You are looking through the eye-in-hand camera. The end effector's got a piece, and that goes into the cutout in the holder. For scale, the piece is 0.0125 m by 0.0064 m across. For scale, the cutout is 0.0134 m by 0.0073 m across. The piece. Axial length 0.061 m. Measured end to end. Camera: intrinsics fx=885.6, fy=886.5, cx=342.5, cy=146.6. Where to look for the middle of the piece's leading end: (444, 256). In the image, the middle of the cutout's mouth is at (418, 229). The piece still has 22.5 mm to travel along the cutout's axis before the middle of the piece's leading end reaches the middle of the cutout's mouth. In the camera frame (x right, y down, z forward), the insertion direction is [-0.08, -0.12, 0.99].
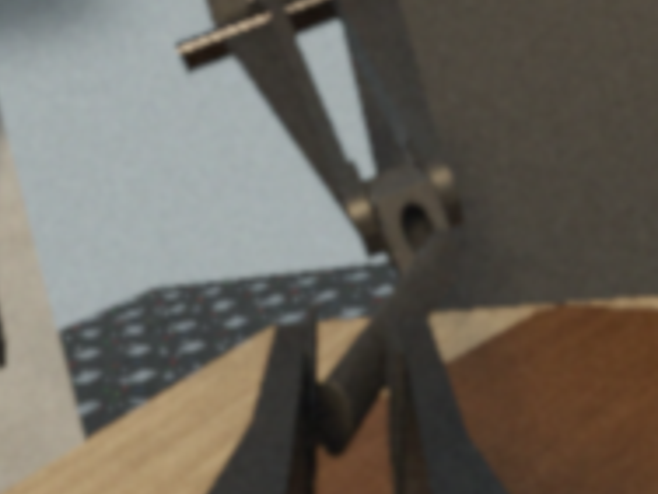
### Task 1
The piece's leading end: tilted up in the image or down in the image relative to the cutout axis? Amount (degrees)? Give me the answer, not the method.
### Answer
Up, 9 degrees
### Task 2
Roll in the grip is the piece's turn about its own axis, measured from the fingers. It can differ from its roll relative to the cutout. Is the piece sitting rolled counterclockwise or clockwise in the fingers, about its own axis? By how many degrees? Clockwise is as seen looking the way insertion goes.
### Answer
Counterclockwise, 1 degree
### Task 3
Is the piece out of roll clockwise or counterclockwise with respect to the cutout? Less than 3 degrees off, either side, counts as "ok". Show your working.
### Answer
Across its leading end, its midline runs from (431, 254) to (457, 257)
Matched to the cutout, that would run from (432, 258) to (457, 253)
So it's rolled about 20° clockwise
Answer: Clockwise
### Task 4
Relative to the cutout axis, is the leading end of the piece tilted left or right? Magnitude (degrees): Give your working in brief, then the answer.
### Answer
Leading end at (444, 256)
50 mm back along its center line: (358, 380)
If it were straight, that would be at (510, 339)
The difference has a component of 144.3 px left
At about 6.61 px/mm, that's 144.3 / 6.61 = 21.8 mm
Its back end leans asin(21.8 / 50) = 26° that way, so its leading end points right
Answer: Right, 26 degrees
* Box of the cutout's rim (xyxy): [400, 202, 436, 257]
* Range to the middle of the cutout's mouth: 20.3 cm
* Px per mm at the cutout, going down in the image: 4.3
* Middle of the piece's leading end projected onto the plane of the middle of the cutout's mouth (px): (425, 231)
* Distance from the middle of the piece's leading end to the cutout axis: 1.7 mm
